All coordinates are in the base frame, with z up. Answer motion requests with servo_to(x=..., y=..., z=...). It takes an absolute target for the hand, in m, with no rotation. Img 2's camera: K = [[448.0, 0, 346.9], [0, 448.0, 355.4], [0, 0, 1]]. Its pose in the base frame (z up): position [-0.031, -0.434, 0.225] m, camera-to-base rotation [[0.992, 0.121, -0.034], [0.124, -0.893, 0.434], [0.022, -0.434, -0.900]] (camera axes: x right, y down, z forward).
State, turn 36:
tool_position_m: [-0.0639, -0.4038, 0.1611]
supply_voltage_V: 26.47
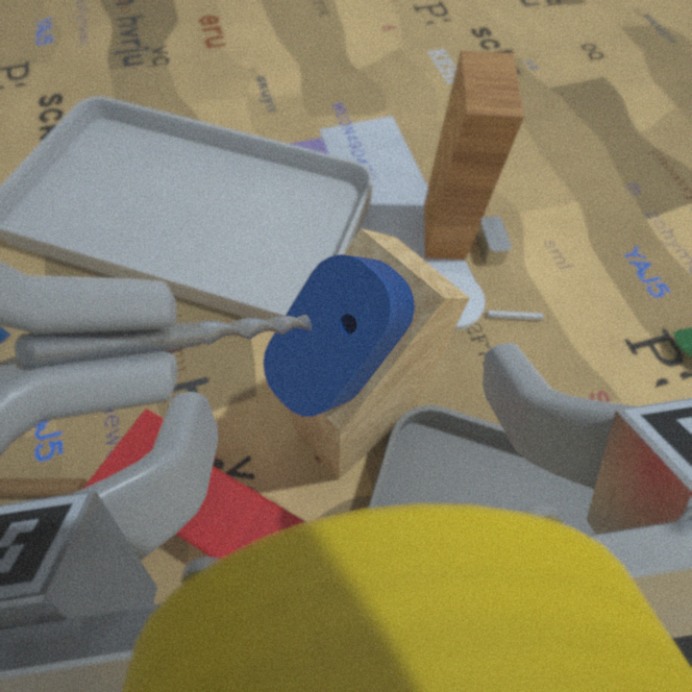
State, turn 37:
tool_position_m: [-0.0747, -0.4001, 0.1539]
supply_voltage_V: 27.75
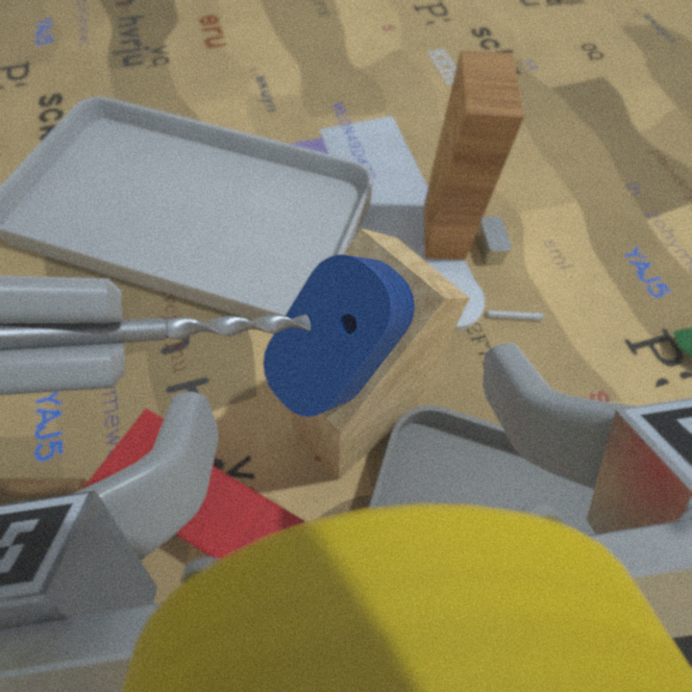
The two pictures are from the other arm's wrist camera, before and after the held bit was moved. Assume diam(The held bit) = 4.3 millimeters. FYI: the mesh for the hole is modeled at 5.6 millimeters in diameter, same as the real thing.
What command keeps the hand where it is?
servo_to(x=-0.0747, y=-0.4001, z=0.1539)
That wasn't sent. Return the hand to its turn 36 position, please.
servo_to(x=-0.0639, y=-0.4038, z=0.1611)
